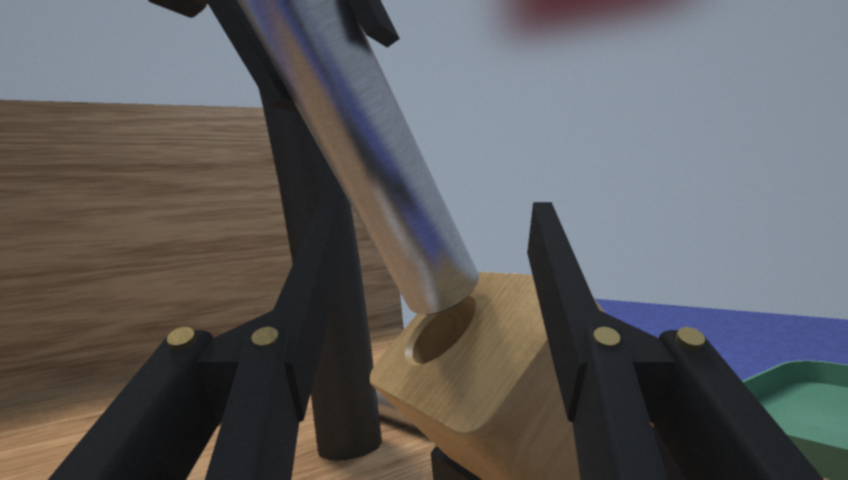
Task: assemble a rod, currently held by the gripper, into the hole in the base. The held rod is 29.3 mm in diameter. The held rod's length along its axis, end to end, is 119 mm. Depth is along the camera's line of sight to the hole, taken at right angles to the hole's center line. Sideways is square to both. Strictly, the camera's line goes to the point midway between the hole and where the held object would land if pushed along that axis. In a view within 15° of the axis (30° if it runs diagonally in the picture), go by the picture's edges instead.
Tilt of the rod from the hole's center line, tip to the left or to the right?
Left
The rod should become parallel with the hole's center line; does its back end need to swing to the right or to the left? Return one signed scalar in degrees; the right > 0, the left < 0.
-13
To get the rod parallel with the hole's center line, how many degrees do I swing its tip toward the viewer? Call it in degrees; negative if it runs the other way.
6
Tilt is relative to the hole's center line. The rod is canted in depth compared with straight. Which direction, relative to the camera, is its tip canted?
Away from the camera
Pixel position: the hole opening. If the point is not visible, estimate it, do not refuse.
x=439, y=328
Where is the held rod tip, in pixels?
x=445, y=293
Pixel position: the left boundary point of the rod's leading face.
x=416, y=310
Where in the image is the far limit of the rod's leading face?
x=434, y=281
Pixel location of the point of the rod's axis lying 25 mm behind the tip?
x=416, y=238
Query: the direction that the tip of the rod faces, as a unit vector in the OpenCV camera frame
[0.41, 0.82, 0.40]
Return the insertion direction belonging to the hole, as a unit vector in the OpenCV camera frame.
[0.63, 0.71, 0.33]
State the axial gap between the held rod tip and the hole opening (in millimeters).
8.7 mm
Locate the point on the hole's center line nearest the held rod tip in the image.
x=425, y=313
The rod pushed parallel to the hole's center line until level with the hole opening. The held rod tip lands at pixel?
x=459, y=308
